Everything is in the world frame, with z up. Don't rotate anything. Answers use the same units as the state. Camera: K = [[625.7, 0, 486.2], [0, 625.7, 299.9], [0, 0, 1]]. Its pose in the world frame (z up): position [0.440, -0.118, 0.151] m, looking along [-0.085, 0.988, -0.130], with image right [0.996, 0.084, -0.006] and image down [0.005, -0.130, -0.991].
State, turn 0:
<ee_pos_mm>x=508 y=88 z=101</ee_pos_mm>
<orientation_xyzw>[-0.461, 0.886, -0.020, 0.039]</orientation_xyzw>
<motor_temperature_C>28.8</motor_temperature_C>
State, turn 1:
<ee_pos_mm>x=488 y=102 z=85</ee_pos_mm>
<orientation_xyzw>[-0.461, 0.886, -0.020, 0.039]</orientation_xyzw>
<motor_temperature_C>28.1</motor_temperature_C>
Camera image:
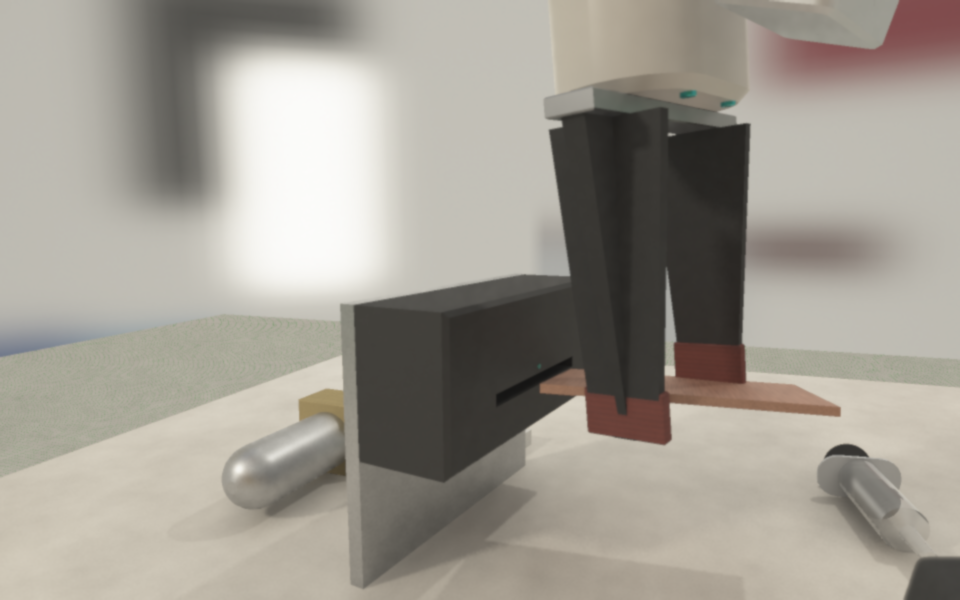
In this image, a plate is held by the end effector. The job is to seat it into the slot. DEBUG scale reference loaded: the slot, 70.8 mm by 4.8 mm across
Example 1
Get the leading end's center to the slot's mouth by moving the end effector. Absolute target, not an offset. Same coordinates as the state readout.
x=481 y=115 z=82
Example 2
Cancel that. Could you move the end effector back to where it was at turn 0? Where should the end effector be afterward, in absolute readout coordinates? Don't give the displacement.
x=508 y=88 z=101
